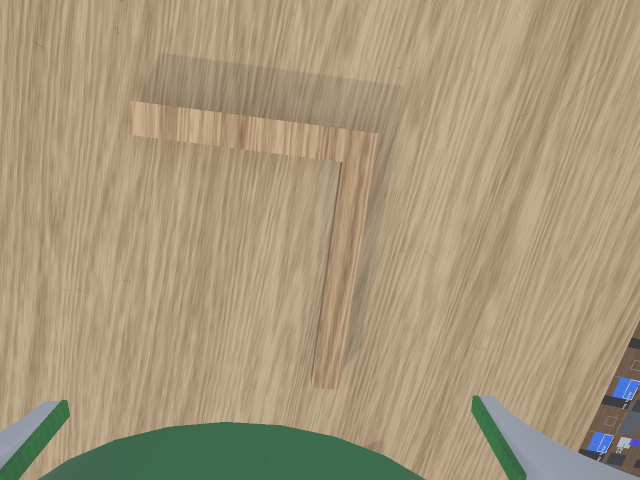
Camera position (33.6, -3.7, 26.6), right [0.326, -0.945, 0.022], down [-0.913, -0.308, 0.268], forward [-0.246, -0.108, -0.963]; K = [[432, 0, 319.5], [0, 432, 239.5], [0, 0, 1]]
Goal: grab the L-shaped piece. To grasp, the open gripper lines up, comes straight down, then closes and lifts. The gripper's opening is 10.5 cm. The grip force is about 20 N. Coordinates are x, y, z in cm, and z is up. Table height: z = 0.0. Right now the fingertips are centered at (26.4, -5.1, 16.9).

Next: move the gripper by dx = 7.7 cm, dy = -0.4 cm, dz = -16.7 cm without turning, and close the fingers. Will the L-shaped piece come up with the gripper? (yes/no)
no
